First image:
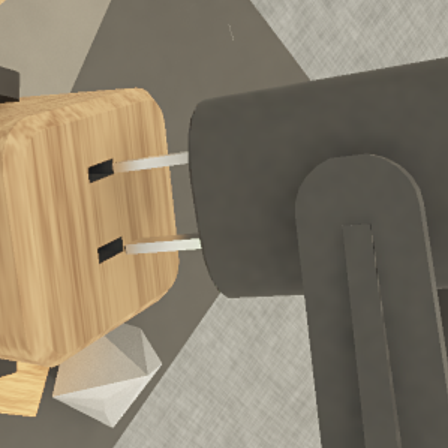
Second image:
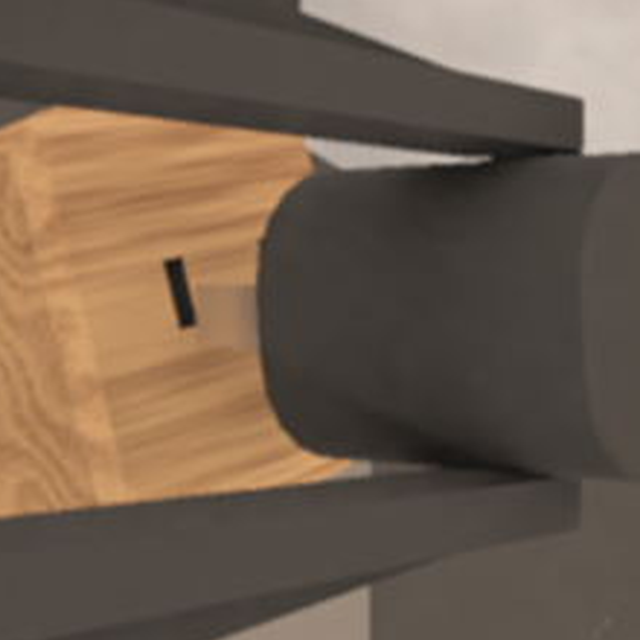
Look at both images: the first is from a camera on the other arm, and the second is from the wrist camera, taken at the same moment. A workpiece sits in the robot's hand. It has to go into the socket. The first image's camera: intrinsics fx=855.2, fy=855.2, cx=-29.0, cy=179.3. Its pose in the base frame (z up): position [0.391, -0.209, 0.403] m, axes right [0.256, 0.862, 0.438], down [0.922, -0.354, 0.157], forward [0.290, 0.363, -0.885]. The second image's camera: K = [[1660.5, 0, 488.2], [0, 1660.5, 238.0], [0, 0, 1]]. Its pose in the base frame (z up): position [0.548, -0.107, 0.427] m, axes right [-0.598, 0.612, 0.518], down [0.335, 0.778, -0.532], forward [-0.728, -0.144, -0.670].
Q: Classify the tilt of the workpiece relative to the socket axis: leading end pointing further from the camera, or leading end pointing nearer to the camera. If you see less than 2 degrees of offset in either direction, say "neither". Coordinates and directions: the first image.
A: Nearer
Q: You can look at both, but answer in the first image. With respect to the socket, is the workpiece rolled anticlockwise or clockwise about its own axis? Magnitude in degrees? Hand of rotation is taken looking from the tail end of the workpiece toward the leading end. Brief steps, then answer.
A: Across its leading end, its midline runs from (118, 161) to (132, 250)
Matched to the socket, that would run from (116, 162) to (133, 249)
So it's rolled about 5° clockwise
Answer: Clockwise, 5 degrees
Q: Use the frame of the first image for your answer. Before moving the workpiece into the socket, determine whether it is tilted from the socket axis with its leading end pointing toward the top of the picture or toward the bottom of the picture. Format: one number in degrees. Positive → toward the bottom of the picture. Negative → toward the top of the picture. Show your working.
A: Leading end at (125, 206)
30 mm back along its center line: (326, 184)
If it were straight, that would be at (318, 211)
The difference has a component of 27.9 px toward the top of the picture
At about 7.34 px/mm, that's 27.9 / 7.34 = 3.8 mm
Its tail end leans asin(3.8 / 30) = 7° that way, so its leading end points toward the bottom of the picture
Answer: 7
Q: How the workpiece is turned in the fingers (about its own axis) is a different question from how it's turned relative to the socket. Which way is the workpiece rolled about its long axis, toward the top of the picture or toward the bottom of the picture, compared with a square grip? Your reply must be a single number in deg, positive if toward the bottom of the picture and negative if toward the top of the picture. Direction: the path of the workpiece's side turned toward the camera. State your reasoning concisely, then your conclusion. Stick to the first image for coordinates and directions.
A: Across its leading end, its midline runs from (118, 161) to (132, 250)
Square in the fingers, that would run from (119, 161) to (130, 251)
So it's rolled about 6° toward the bottom of the picture
Answer: 6
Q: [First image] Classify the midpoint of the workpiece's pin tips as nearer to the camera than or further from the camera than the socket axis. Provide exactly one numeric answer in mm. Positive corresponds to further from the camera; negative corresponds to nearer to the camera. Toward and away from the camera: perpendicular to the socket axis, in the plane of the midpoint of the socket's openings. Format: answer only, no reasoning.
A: 3.1
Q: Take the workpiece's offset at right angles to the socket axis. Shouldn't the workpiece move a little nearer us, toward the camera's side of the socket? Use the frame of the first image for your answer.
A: Yes
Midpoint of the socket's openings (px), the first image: (106, 210)
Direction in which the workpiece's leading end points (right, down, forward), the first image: [-0.83, 0.12, 0.54]
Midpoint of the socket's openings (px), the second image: (228, 281)
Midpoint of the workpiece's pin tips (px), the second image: (244, 309)
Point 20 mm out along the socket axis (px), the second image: (356, 248)
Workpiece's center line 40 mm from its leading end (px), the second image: (565, 312)
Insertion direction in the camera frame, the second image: [-0.72, 0.17, 0.67]
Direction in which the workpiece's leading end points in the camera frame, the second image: [-0.80, 0.02, 0.59]
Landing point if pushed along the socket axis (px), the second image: (235, 311)
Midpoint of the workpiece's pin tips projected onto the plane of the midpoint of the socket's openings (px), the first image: (116, 206)
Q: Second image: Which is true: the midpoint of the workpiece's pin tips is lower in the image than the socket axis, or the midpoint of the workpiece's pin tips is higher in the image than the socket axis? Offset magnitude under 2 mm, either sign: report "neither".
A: Lower
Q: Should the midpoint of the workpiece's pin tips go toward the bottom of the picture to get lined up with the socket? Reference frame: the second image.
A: No
